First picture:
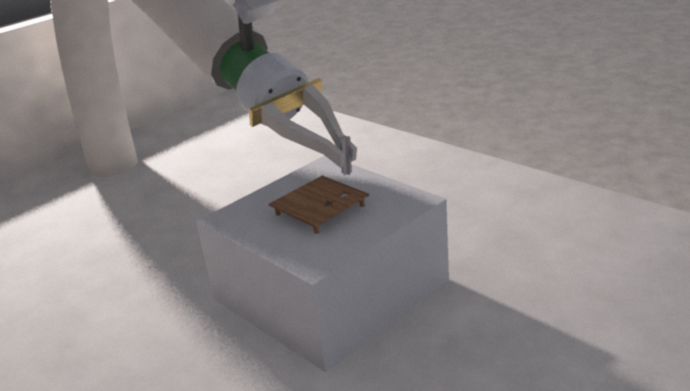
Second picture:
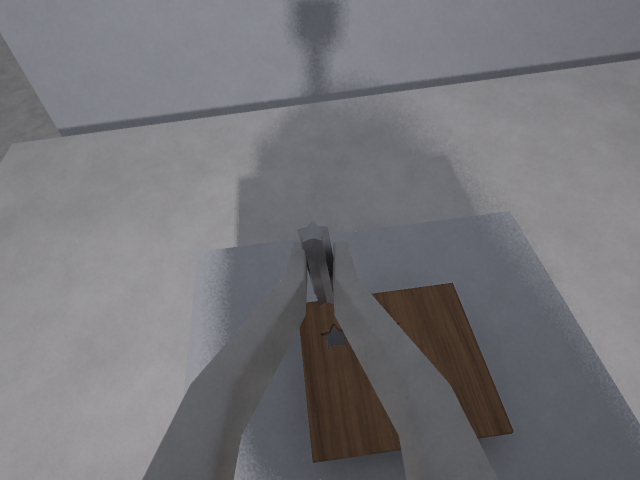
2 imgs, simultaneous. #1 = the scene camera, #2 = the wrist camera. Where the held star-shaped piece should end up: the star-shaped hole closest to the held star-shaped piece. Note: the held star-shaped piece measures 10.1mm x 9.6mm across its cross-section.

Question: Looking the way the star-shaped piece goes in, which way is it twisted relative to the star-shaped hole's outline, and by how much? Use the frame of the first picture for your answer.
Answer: Clockwise, 7°

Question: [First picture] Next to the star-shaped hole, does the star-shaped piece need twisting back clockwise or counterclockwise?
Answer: counterclockwise

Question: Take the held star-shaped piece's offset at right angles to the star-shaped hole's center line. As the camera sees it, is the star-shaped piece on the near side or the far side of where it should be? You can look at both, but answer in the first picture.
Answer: the near side

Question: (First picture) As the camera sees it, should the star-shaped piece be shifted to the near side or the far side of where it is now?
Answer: the far side

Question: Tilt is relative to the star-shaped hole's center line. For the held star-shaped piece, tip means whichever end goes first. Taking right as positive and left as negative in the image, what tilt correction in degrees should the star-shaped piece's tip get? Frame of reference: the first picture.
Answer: 3°

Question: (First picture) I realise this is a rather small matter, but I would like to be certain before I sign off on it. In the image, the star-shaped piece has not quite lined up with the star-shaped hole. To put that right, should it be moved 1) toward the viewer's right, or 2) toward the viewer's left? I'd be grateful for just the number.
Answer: 2

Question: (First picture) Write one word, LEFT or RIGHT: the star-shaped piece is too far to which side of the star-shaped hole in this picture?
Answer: RIGHT

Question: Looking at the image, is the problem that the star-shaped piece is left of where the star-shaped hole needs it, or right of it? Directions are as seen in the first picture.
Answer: It's right of it.

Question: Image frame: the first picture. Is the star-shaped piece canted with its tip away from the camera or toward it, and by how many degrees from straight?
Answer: Tip toward the camera, 3°
